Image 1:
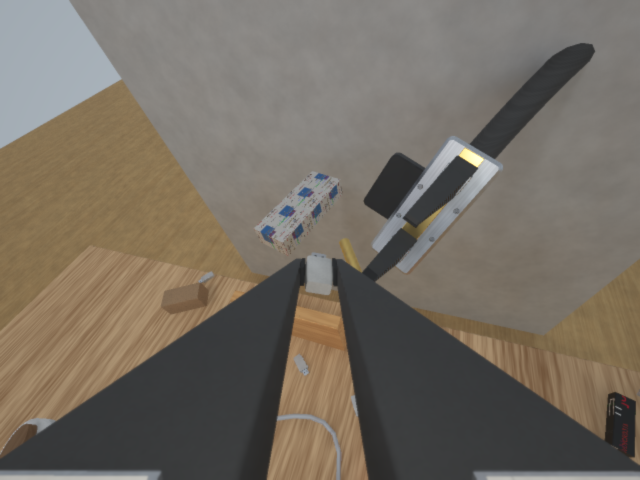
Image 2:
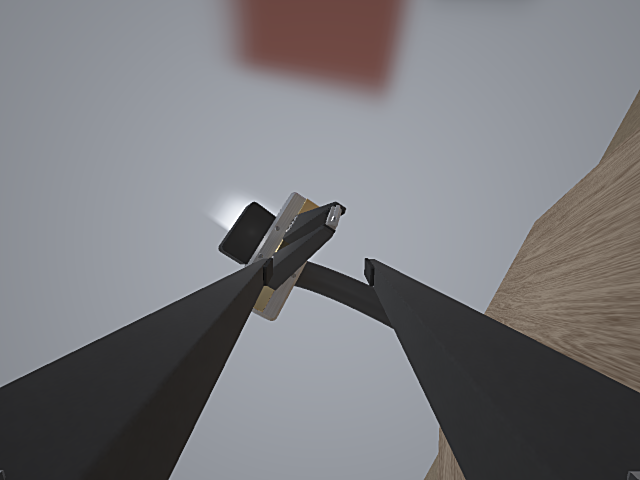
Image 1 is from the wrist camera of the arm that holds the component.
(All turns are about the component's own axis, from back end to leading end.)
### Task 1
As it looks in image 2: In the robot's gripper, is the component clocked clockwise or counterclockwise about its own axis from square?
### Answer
Counterclockwise
